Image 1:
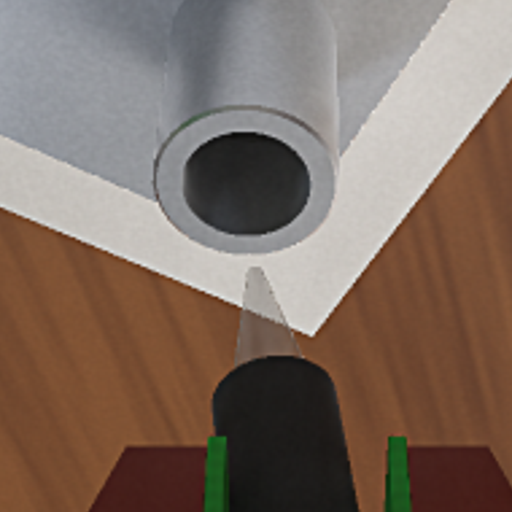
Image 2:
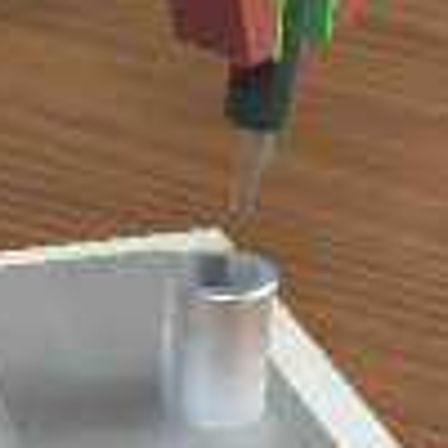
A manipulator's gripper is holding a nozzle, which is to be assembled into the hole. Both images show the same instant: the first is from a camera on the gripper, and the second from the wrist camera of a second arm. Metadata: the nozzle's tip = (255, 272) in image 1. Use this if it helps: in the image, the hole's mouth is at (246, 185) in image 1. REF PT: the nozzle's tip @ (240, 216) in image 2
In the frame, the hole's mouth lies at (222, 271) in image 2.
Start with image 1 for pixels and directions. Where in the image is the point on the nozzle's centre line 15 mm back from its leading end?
(271, 379)
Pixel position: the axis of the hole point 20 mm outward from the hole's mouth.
(239, 317)
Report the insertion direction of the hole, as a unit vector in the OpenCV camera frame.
[0.00, -0.70, 0.72]
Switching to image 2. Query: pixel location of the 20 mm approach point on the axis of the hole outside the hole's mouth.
(230, 167)
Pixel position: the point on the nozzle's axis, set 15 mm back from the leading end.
(253, 133)
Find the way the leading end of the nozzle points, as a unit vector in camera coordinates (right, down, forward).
[-0.11, 0.92, 0.37]
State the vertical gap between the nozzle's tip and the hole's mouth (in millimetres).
11.1
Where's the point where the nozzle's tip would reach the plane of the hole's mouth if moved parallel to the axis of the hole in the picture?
(235, 273)
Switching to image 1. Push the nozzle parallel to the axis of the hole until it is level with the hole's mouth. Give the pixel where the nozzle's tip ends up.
(257, 201)
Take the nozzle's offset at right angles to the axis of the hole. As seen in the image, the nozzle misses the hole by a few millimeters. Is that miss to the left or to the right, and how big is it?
To the right, 1.3 mm
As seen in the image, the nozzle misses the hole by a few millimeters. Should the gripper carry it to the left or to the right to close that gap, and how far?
To the left, 1.3 mm
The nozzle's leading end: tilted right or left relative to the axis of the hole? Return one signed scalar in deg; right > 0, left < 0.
-7
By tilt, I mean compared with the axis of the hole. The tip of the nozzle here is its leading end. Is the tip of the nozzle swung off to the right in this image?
No.
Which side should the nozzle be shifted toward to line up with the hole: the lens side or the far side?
the lens side
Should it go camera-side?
Yes.
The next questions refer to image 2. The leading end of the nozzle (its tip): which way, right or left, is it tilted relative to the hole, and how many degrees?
Left, 4°
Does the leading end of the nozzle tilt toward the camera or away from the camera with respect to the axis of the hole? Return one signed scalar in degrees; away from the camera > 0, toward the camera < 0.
-6
